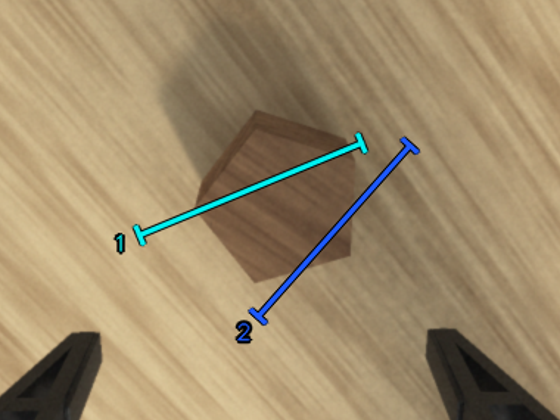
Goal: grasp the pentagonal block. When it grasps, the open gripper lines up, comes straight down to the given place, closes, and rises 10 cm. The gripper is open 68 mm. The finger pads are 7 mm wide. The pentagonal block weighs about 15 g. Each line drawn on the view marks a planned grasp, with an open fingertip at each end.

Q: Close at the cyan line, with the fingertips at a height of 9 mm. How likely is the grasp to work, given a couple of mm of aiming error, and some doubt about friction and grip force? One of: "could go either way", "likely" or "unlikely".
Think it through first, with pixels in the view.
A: Open fingertips: [139, 235] and [361, 143]
Way in: clear.
The fingers overlap it by 11 mm from their tips.
Width at the pads: 43 mm
Once gripped, the pads press on it head-on.
Weight: about 15 g
Center of mass: [281, 195], 5 mm horizontally from the middle of where it's gripped
The pads can hold that.
Answer: likely
